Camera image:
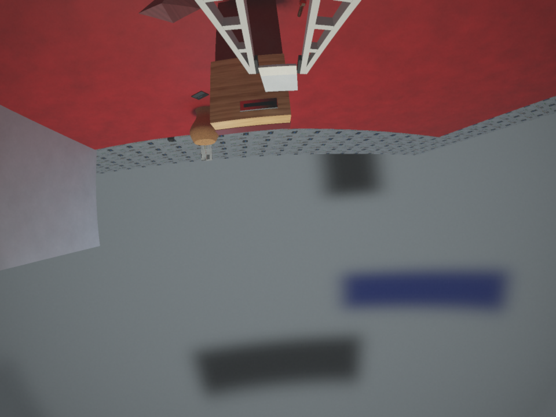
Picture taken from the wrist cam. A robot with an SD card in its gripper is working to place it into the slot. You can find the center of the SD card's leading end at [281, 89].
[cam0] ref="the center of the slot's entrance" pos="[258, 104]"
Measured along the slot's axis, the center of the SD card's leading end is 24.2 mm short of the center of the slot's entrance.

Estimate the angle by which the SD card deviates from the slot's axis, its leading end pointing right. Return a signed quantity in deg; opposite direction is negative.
6
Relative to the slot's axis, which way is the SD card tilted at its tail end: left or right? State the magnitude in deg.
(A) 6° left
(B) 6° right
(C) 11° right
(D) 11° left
A
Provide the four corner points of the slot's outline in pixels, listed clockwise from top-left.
[243, 103], [273, 101], [273, 104], [243, 107]
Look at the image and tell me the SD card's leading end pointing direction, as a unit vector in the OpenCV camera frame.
[0.10, 0.03, 0.99]
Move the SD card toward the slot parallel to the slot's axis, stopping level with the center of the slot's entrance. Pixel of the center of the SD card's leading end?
[281, 103]
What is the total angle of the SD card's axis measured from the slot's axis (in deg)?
6°
